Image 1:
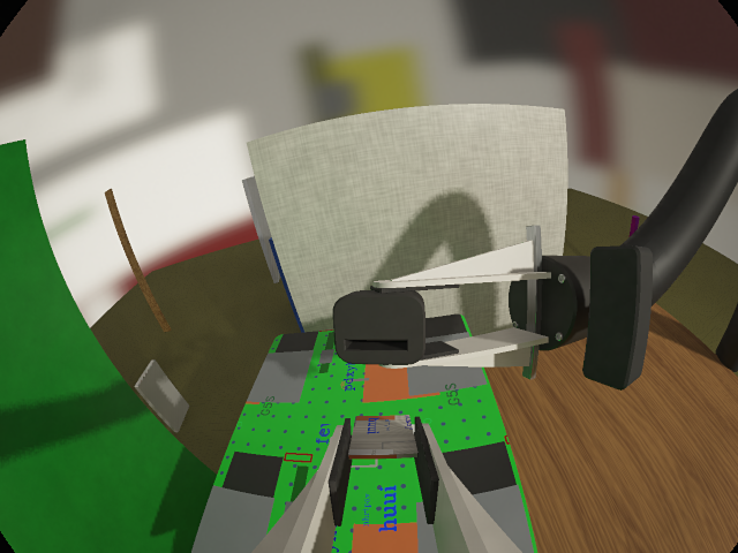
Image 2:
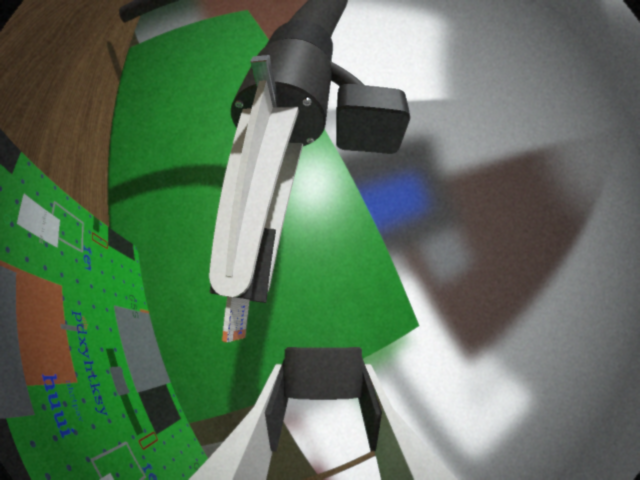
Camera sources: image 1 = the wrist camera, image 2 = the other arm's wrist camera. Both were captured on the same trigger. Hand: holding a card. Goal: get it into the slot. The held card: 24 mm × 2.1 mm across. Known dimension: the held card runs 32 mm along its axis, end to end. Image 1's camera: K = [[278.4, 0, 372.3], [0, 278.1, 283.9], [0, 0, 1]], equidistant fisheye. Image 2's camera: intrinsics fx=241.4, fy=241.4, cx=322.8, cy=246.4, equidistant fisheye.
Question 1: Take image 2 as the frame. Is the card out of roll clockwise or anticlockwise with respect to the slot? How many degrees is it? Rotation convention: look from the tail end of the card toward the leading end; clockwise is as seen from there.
Clockwise, 0.3°

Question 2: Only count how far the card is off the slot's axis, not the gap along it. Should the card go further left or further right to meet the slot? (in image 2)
right

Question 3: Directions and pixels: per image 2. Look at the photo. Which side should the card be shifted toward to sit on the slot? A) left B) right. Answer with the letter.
B

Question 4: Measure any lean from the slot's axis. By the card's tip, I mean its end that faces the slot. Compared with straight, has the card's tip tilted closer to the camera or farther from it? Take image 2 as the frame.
Farther from the camera.

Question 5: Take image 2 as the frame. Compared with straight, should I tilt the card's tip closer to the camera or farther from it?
Closer to the camera.

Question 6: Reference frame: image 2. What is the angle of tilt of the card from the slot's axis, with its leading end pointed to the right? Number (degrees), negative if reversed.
-3.2

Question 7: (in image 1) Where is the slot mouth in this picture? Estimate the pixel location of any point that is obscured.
(375, 345)

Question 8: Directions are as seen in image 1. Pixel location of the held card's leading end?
(382, 417)

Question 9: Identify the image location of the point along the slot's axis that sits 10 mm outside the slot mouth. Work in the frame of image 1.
(371, 353)

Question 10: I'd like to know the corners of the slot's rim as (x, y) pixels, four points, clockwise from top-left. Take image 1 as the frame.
(344, 340), (406, 340), (407, 350), (345, 349)

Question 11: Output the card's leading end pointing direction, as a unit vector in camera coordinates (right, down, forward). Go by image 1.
[0.02, 0.01, 1.00]

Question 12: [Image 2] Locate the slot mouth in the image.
(309, 347)

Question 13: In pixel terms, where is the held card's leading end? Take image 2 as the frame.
(234, 339)

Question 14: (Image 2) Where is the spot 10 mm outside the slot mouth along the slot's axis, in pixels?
(309, 326)

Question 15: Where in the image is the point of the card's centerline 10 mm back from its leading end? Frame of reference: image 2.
(237, 318)

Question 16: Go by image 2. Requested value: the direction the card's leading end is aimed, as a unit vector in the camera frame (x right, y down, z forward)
[-0.09, 0.96, -0.27]

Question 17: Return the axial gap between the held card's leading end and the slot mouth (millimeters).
1.9 mm

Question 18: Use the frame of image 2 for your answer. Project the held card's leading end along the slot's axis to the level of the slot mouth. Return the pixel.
(234, 343)

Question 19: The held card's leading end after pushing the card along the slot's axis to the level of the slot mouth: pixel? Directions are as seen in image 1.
(383, 415)
